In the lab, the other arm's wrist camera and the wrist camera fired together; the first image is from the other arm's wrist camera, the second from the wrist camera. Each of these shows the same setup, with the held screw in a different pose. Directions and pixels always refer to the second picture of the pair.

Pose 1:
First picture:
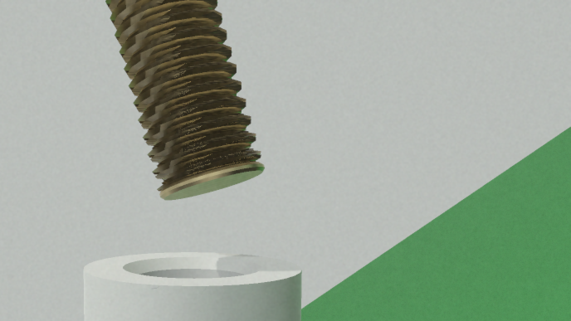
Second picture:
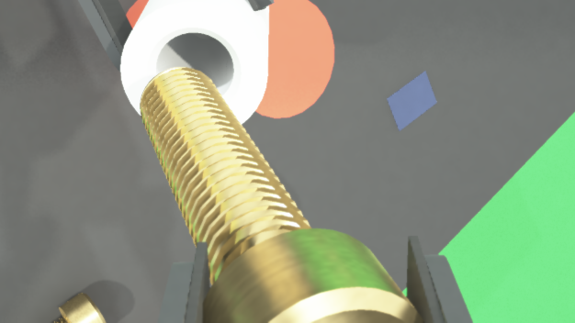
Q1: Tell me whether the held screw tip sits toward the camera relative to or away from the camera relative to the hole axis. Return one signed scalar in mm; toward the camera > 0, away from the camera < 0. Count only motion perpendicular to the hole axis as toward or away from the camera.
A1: -3.4
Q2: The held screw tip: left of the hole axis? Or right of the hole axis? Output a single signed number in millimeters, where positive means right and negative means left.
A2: -1.9
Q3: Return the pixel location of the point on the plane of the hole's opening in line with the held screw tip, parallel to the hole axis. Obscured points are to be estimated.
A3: x=184, y=82
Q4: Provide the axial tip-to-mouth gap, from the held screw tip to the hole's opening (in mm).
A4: 14.3 mm

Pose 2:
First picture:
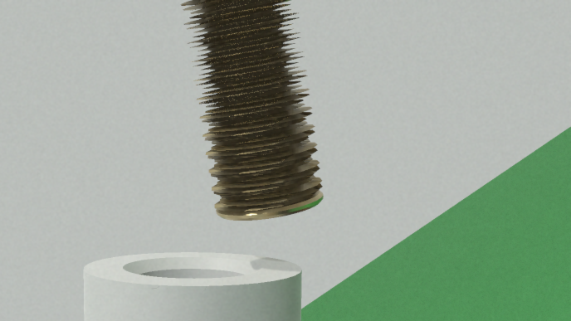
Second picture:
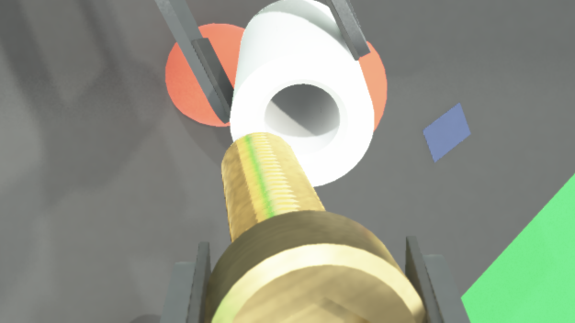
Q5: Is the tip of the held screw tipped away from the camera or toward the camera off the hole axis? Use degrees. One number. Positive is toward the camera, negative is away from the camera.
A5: -11
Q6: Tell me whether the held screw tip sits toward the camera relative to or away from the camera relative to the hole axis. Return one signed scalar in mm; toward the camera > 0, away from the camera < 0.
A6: -8.0
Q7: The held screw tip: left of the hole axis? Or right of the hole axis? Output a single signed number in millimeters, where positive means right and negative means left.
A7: -11.5
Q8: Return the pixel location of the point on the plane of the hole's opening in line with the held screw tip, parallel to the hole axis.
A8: x=259, y=151
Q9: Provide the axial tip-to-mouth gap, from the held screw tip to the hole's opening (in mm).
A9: 10.5 mm

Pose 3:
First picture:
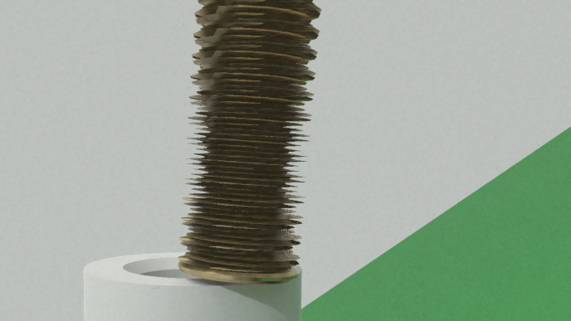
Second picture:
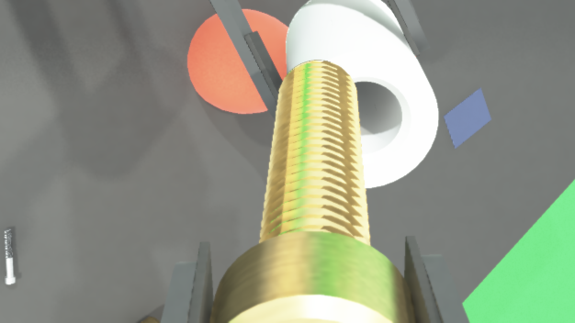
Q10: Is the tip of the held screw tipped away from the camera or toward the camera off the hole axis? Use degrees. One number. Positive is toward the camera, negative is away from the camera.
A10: 1
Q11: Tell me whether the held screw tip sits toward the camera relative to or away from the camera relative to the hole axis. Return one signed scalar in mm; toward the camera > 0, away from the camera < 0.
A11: 10.1
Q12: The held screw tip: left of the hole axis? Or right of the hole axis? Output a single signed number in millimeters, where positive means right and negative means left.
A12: -9.9
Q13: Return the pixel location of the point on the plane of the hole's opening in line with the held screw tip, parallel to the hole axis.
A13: x=317, y=93
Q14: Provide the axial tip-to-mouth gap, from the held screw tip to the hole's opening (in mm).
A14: 0.8 mm

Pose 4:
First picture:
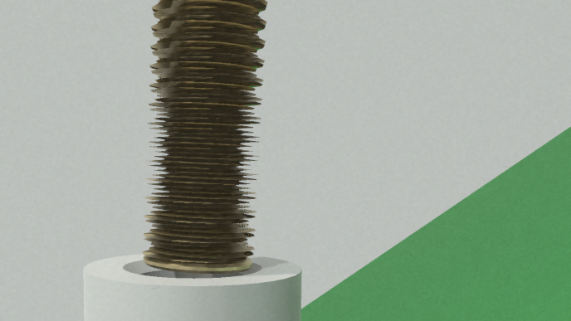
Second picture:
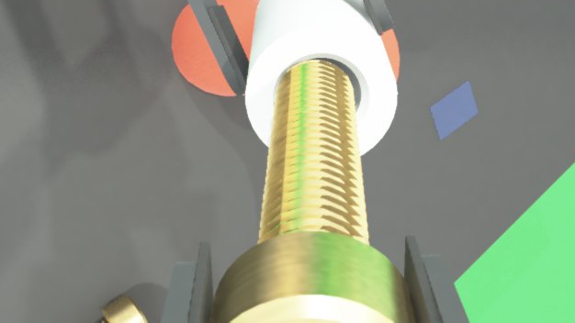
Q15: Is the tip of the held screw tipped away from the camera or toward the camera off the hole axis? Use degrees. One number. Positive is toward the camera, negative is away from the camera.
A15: 1
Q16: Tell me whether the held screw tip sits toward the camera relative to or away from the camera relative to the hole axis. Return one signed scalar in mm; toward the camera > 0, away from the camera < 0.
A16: 1.5
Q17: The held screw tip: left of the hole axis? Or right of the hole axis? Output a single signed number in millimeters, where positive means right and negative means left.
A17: -1.5
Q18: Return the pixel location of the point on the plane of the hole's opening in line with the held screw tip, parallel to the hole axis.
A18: x=314, y=93
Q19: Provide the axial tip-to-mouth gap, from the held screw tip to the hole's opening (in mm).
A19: 0.5 mm

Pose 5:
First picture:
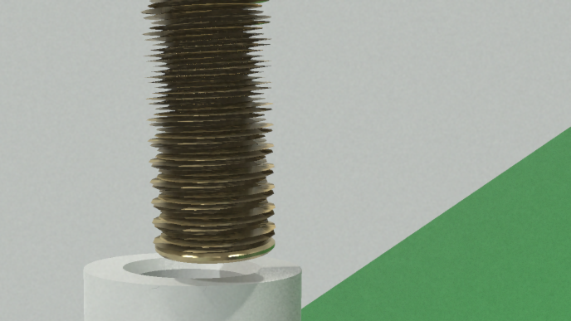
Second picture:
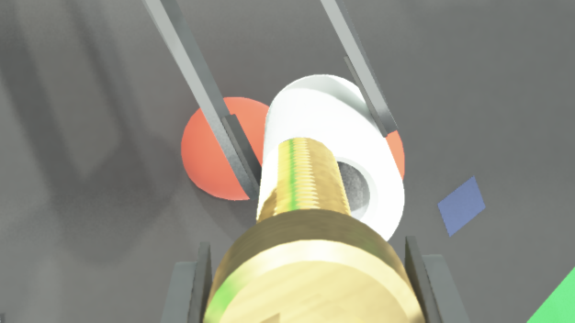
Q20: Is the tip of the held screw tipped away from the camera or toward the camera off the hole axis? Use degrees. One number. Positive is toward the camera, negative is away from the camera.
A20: -7
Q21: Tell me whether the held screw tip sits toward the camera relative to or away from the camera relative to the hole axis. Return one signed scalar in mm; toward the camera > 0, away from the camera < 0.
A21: 10.3
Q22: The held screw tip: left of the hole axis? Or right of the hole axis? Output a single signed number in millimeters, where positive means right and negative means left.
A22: -7.4
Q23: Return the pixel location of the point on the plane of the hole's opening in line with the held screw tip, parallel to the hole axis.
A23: x=300, y=166
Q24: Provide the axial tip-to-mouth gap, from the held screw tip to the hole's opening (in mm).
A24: 4.8 mm
